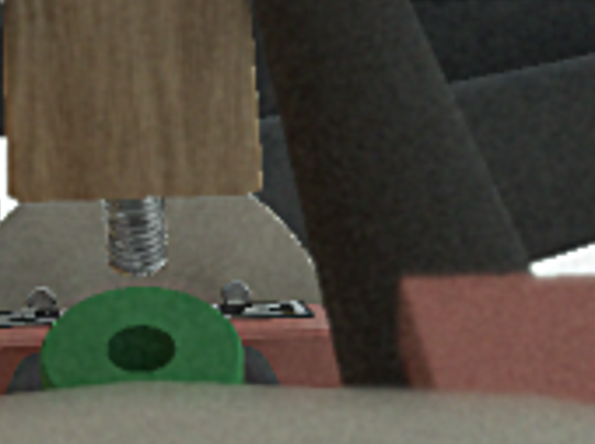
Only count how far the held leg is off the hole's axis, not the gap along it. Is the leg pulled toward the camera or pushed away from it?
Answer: pulled

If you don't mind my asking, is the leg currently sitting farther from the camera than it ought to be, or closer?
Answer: closer

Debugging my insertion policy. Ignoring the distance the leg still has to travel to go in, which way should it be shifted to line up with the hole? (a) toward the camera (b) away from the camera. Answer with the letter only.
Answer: b
